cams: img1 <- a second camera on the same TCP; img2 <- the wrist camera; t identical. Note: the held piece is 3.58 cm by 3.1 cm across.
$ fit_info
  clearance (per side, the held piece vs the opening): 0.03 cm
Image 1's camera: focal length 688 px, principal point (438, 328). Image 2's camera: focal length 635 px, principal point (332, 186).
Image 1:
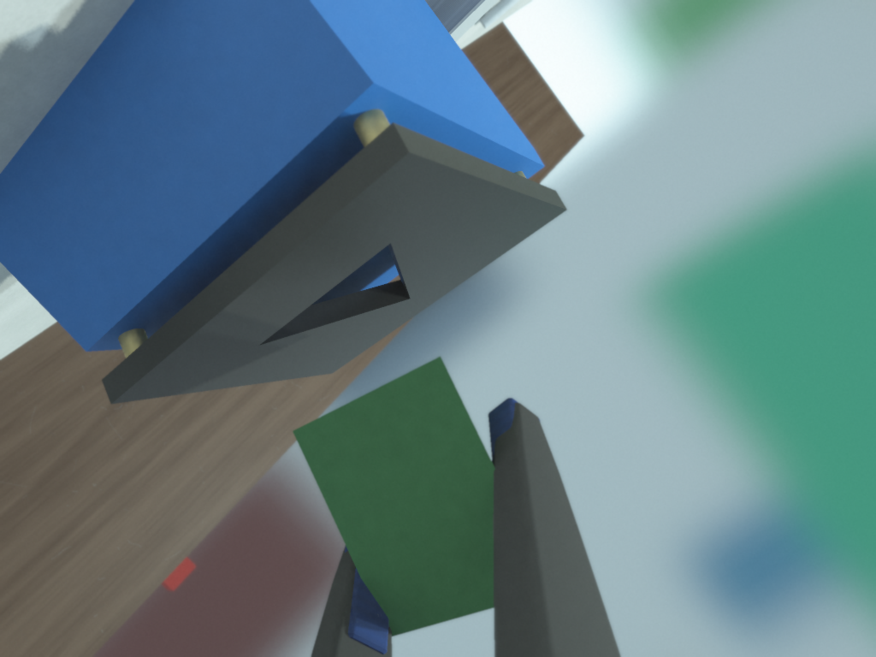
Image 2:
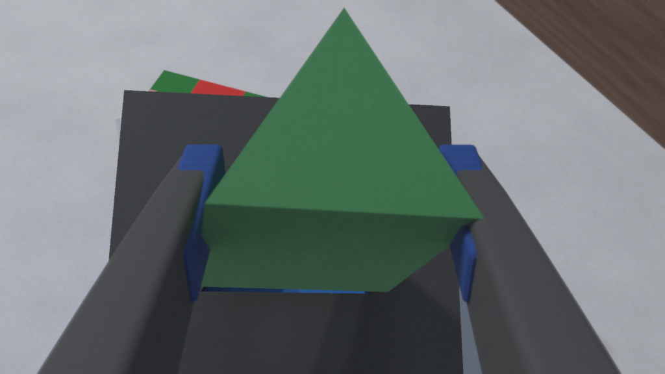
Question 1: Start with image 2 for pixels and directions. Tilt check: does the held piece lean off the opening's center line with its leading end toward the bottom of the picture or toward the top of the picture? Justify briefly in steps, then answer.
Leading end at (295, 235)
30 mm back along its center line: (328, 174)
If it were straight, that would be at (309, 198)
The difference has a component of 25.5 px toward the top of the picture
At about 6.58 px/mm, that's 25.5 / 6.58 = 3.9 mm
Its tail end leans asin(3.9 / 30) = 7° that way, so its leading end points toward the bottom of the picture
Answer: down
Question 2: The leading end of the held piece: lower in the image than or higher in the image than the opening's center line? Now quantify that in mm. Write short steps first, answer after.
Leading end at (295, 235), opening at (288, 243)
Gap along the axis ≈ 19.1 mm
Pushed straight in, it lands at (289, 251)
Its miss has a component of 7.6 px toward the bottom of the picture
Scale that way ≈ 4.51 px/mm
Offset = 7.6 / 4.51 = 1.7 mm
Answer: lower, 1.7 mm
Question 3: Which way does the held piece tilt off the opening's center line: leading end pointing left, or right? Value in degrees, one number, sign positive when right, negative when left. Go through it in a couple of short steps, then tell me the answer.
Leading end at (295, 235)
30 mm back along its center line: (328, 174)
If it were straight, that would be at (309, 198)
The difference has a component of 19.0 px right
At about 6.78 px/mm, that's 19.0 / 6.78 = 2.8 mm
Its tail end leans asin(2.8 / 30) = 5° that way, so its leading end points left
Answer: -5
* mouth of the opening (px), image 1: (354, 297)
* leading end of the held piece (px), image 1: (390, 383)
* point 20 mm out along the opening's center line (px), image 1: (397, 386)
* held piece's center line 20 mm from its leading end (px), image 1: (435, 478)
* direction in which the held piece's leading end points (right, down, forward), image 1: [-0.44, -0.90, 0.07]
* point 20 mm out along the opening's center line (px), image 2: (294, 226)
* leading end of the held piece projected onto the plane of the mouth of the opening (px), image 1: (348, 298)
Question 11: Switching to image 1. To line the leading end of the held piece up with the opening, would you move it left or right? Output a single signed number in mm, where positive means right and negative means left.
1.1
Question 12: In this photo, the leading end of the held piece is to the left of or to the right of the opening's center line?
left
